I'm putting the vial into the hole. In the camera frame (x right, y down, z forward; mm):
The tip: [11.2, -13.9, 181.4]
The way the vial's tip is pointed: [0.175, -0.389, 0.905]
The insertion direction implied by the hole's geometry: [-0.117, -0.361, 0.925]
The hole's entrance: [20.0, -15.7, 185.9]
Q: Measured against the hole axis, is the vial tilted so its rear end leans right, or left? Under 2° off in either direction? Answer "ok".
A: Left
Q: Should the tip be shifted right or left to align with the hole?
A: Right
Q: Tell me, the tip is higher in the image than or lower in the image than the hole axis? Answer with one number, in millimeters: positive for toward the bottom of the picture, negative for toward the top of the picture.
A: 0.1
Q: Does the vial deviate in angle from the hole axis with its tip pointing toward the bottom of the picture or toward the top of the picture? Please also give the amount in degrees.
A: Up, 2°
